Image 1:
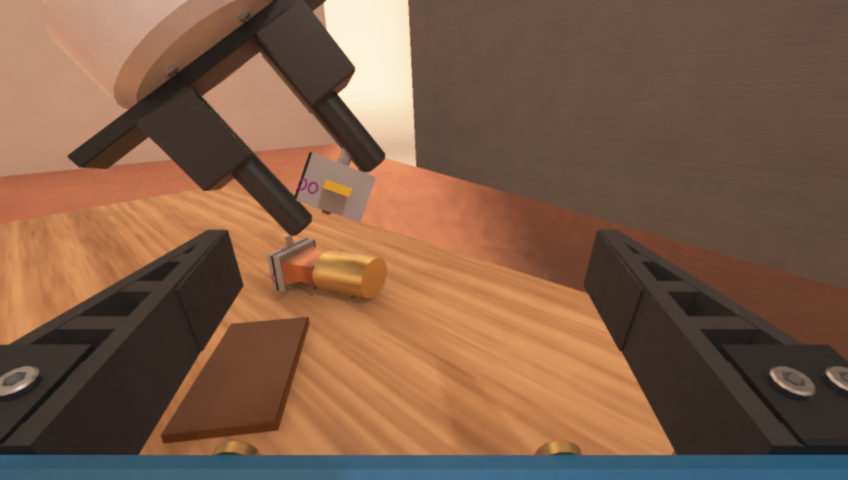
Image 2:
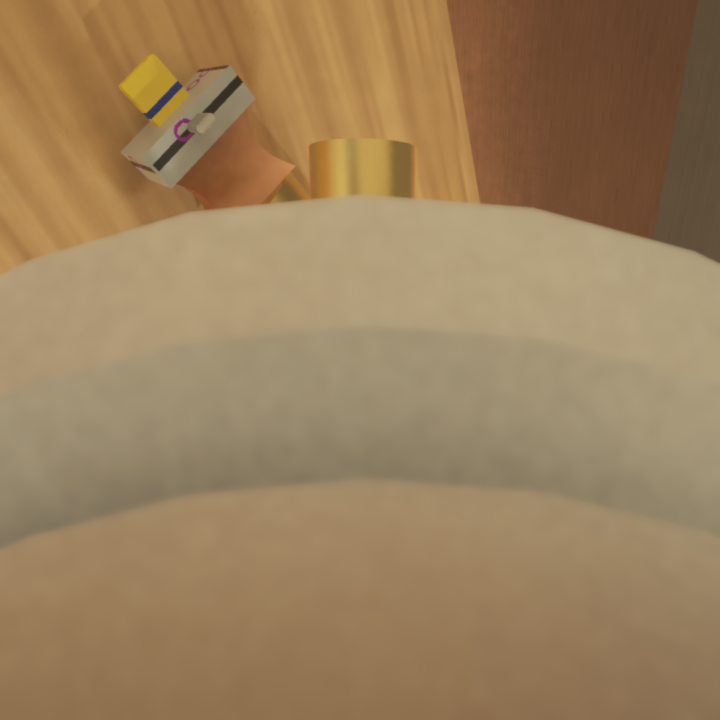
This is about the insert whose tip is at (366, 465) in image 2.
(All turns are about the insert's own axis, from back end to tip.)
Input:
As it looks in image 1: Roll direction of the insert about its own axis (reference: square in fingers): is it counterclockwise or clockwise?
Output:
counterclockwise
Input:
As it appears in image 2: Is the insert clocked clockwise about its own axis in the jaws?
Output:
yes
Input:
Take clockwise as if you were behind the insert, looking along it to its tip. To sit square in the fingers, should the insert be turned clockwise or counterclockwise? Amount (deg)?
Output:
counterclockwise, 29.7 degrees
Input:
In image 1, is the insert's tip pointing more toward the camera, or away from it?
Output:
toward
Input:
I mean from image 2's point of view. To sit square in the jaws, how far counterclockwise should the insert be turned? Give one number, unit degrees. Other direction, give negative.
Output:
+29.7
